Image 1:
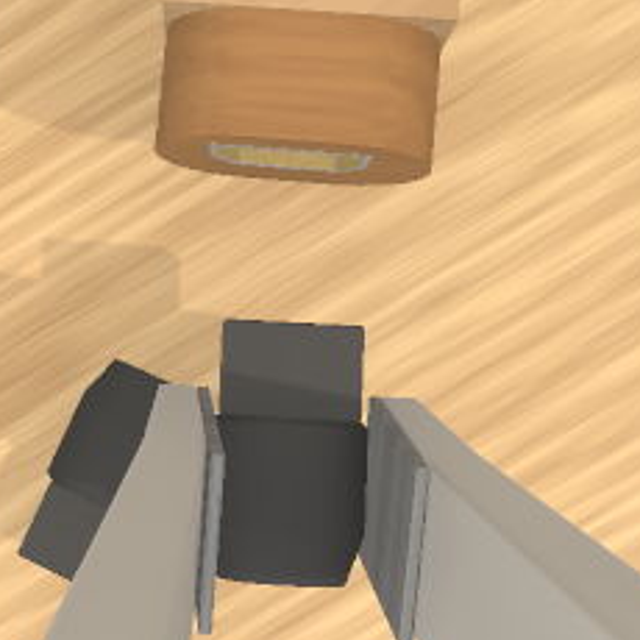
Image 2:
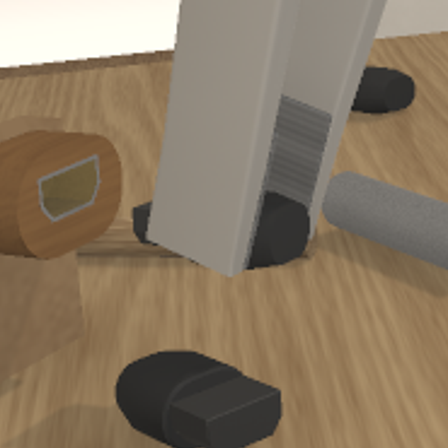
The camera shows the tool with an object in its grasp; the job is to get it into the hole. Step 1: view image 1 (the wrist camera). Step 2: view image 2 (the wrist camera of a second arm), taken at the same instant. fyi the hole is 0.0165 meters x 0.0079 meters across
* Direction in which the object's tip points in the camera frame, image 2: [-0.89, -0.01, 0.46]
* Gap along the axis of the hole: 19 mm
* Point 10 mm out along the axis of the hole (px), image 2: (111, 193)
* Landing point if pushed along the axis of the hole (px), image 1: (304, 169)
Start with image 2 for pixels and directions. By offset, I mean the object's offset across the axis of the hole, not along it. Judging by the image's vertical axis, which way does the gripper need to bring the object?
Up
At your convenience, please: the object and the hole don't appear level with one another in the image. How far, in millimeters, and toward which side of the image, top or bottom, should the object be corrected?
Toward the top, 4 mm
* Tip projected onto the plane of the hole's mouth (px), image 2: (79, 210)
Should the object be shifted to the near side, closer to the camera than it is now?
Yes
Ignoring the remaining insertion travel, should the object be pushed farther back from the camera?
No.
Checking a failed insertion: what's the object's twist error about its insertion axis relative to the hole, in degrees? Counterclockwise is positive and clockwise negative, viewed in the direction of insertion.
-5°
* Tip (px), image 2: (155, 217)
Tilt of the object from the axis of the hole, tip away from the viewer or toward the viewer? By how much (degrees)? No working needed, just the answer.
Toward, 3°
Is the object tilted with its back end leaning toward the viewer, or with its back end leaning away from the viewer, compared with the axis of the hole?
Away
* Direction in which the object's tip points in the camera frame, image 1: [0.06, -0.99, 0.09]
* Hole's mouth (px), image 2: (70, 189)
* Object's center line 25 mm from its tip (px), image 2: (269, 231)
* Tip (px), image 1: (290, 324)
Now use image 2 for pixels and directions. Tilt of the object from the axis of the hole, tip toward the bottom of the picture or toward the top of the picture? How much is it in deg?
Up, 1°
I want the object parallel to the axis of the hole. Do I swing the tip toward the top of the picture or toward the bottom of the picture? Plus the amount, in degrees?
Down, 1°
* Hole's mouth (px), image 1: (288, 159)
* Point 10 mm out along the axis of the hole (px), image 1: (280, 244)
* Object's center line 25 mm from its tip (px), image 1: (281, 540)
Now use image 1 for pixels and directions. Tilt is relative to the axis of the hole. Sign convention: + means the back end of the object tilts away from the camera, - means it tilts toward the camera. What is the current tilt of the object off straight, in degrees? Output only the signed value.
+2
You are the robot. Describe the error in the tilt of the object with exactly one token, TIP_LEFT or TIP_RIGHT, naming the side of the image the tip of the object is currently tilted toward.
TIP_LEFT
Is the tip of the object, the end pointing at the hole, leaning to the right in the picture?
No
